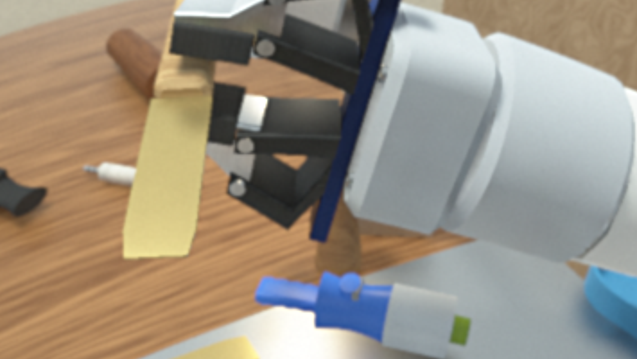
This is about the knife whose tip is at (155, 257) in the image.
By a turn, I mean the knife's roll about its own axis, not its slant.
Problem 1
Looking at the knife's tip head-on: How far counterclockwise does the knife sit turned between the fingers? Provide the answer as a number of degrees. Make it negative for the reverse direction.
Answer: 12
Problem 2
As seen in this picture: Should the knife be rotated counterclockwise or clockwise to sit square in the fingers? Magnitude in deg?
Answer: 12° clockwise
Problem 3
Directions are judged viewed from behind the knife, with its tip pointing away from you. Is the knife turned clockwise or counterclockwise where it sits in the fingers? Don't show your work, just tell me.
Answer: Clockwise
